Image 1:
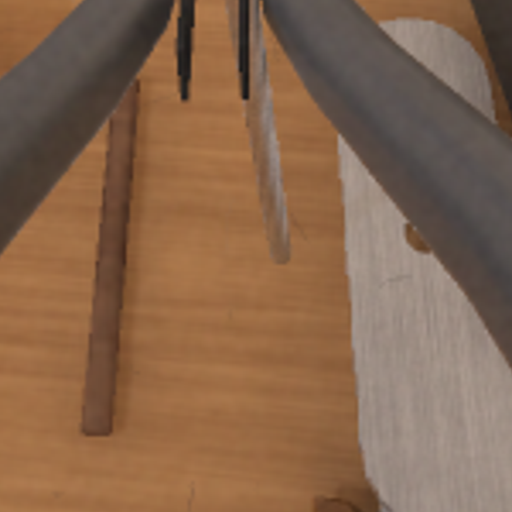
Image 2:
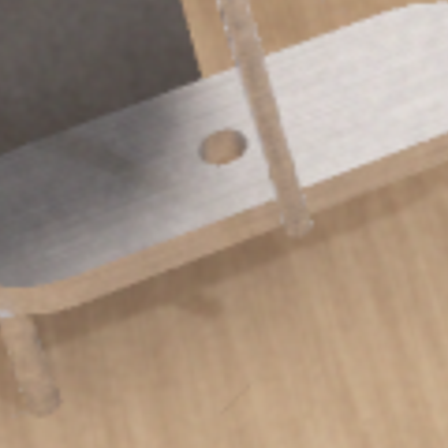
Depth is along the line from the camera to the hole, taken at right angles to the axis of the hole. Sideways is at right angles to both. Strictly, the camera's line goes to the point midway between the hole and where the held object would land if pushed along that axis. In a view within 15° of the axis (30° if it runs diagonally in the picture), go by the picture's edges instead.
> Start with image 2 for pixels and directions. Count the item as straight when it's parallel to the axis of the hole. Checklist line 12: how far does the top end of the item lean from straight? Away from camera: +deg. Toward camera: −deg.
-2°

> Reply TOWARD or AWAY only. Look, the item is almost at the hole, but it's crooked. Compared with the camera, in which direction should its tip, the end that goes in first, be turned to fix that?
TOWARD

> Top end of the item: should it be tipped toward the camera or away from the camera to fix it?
away

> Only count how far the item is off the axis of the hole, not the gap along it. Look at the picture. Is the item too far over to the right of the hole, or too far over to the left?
right

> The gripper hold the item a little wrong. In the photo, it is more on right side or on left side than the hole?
Right side

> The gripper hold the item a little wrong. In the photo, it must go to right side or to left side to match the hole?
Left side

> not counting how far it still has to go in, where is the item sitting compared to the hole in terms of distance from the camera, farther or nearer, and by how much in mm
nearer, 25.9 mm

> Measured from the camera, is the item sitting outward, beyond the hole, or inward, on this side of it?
Inward

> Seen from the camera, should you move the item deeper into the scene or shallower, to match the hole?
Deeper
